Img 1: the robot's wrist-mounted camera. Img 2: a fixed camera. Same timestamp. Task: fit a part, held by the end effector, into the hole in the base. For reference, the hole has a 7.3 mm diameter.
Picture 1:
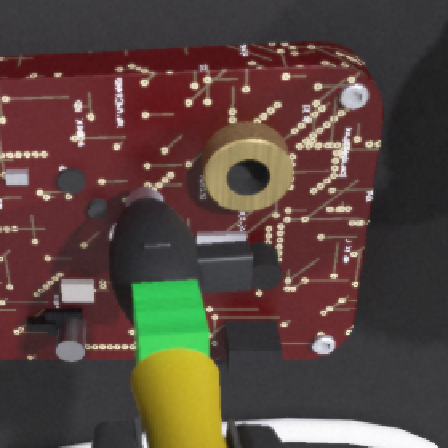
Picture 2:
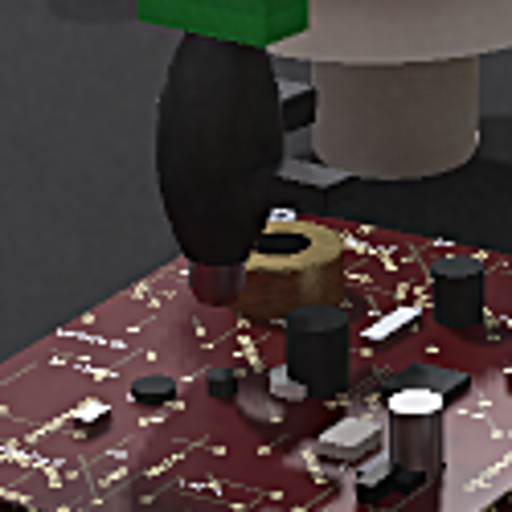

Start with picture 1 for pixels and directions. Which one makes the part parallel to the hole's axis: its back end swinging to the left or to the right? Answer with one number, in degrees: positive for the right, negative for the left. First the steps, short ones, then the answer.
Tip at (143, 196)
50 mm back along its center line: (183, 431)
If it were straight, that would be at (146, 426)
The difference has a component of 35.9 px to the right
At about 8.15 px/mm, that's 35.9 / 8.15 = 4.4 mm
Its back end leans asin(4.4 / 50) = 5° that way, so its tip points to the left
Answer: -5
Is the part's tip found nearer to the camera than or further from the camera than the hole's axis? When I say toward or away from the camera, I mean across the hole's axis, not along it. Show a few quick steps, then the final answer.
Picture 1: tip at (143, 196), hole at (248, 177)
Picture 2: tip at (216, 299), hole at (280, 243)
Let g be the gap along the axis, d the offset away from picture 1's camera, and s the offset to the right in picture 1
s ≈ -17.9 mm
In picture 1 it looks -0.2 mm out along the axis: 0.56 g + 0.82 d + 0.09 s = -0.2
In picture 2 it looks -5.9 mm out along the axis: 0.92 g - 0.19 d + 0.33 s = -5.9
Solving: g = 0.3 mm, d = 1.5 mm
Answer: Further
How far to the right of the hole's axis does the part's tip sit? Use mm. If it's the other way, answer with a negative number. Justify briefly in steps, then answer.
Tip at (143, 196), hole at (248, 177)
Gap along the axis ≈ 0.4 mm
Pushed straight in, it lands at (143, 195)
Its miss has a component of 106.3 px to the left
Scale that way ≈ 5.93 px/mm
Offset = 106.3 / 5.93 = 17.9 mm
Answer: -17.9
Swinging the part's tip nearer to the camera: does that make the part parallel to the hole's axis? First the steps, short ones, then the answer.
If it were straight, the part would be seen about 35° from end-on
It's seen about 36° from end-on
Its back end leans 36 - 35 = 1° further from the camera, so its tip points nearer to the camera
Answer: No
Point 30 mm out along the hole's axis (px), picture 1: (272, 296)
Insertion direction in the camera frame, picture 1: [0.10, -0.54, 0.83]
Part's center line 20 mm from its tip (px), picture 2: (220, 128)
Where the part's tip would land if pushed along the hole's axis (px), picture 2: (216, 302)
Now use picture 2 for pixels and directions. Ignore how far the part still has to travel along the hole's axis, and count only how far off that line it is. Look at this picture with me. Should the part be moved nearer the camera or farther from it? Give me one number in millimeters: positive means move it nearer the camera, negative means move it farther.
-16.3 mm
